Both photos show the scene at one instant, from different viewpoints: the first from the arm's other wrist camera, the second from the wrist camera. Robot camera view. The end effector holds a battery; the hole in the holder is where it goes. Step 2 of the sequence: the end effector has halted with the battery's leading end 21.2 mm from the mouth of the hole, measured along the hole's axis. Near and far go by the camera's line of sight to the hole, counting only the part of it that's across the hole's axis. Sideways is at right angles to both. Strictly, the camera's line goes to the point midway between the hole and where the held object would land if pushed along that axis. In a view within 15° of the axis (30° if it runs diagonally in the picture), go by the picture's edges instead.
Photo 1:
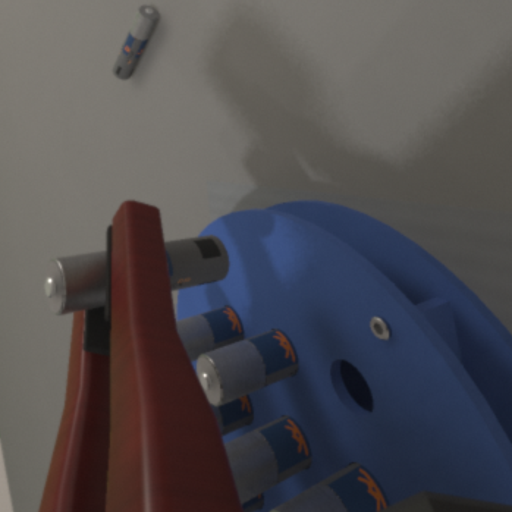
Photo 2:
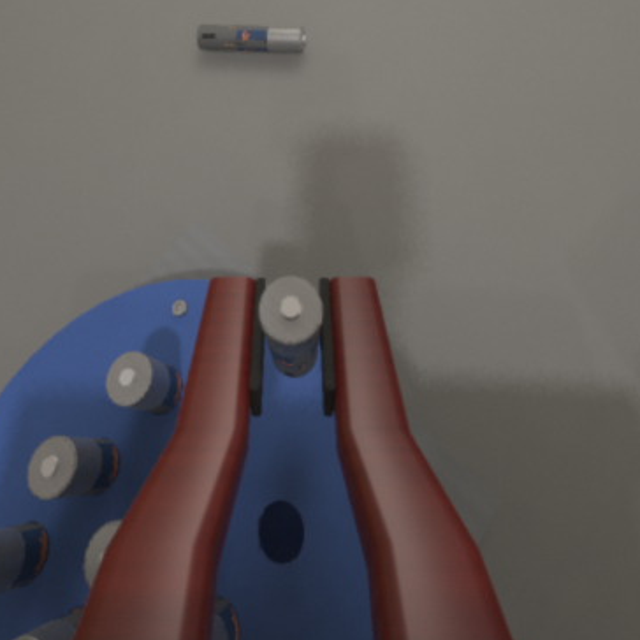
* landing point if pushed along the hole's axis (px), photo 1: (277, 242)
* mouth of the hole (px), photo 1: (350, 387)
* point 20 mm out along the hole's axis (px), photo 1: (286, 417)
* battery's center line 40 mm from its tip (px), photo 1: (71, 283)
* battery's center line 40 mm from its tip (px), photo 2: (291, 313)
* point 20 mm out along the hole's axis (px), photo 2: (266, 543)
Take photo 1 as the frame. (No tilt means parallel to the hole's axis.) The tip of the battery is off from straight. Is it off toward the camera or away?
away
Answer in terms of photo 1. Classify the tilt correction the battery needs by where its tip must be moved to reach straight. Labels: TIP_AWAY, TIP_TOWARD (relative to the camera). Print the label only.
TIP_TOWARD
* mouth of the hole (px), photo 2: (280, 532)
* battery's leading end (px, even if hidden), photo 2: (294, 351)
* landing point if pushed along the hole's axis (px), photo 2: (303, 364)
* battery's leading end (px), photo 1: (215, 257)
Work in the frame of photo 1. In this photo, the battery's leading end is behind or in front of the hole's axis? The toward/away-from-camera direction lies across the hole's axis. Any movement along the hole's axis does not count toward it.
behind
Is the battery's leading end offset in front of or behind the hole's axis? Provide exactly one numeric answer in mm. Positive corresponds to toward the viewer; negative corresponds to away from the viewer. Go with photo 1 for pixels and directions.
-2
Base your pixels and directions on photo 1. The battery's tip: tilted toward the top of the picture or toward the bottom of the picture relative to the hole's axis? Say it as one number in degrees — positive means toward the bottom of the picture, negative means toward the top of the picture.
+1
